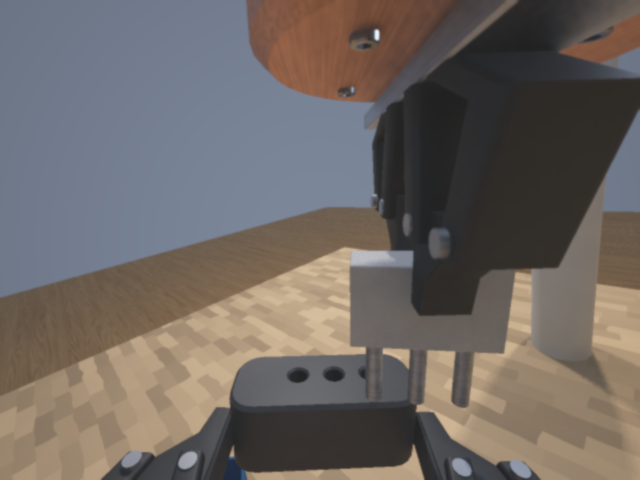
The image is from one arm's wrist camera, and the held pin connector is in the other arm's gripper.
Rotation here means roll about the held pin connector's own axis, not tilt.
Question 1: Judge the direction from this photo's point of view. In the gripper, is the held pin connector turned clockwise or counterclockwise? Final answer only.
clockwise

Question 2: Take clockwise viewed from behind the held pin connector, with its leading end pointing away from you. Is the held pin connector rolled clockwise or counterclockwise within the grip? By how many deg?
7° clockwise

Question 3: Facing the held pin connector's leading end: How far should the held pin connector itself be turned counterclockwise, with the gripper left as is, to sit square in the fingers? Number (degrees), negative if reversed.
-7
